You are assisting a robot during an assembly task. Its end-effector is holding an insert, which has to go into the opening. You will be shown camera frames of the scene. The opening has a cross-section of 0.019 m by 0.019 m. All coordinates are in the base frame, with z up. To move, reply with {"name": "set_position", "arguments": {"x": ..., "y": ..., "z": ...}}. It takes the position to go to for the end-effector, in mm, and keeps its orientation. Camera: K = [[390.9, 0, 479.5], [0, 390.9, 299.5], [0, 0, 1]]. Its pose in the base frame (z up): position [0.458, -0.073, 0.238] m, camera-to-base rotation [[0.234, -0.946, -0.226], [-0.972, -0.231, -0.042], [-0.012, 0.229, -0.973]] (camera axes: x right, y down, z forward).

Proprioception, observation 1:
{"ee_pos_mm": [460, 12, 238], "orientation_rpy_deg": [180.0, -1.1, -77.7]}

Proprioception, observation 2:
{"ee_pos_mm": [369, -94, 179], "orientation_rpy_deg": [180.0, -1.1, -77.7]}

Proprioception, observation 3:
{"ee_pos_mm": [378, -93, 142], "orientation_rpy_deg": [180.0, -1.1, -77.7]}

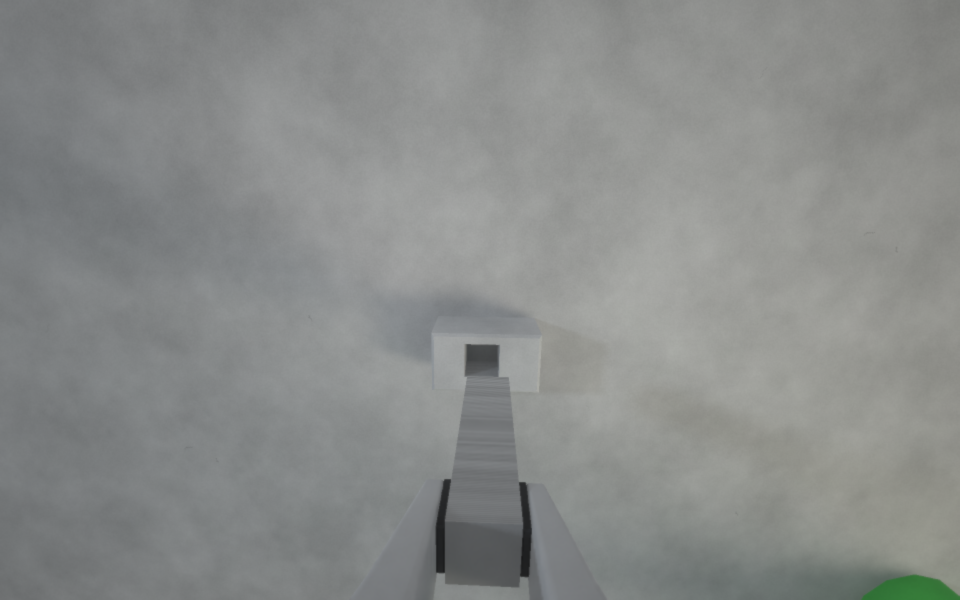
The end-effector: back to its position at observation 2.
{"name": "set_position", "arguments": {"x": 369, "y": -94, "z": 179}}

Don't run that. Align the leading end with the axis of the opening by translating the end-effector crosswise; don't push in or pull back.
{"name": "set_position", "arguments": {"x": 377, "y": -90, "z": 142}}

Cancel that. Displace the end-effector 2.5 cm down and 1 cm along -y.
{"name": "set_position", "arguments": {"x": 378, "y": -103, "z": 117}}

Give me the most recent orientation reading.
[180.0, -1.1, -77.7]
